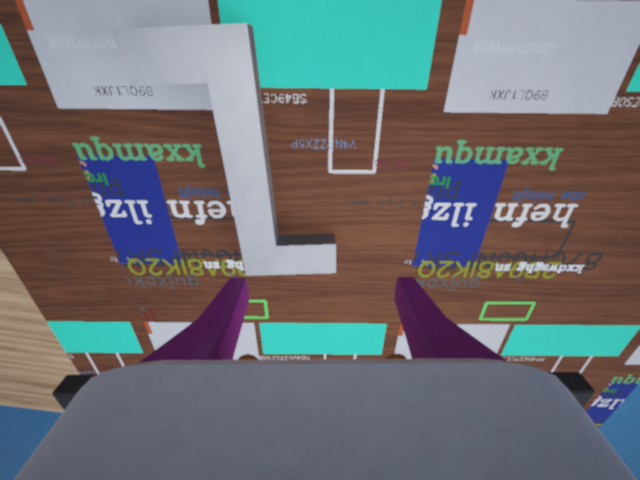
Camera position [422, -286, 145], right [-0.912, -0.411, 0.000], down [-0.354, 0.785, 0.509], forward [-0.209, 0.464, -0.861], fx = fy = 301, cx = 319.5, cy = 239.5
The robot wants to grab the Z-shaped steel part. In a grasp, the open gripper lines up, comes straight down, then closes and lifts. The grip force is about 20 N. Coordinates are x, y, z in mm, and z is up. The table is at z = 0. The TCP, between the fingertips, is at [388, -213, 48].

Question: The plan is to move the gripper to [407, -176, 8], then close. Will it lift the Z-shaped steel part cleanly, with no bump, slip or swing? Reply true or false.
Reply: false
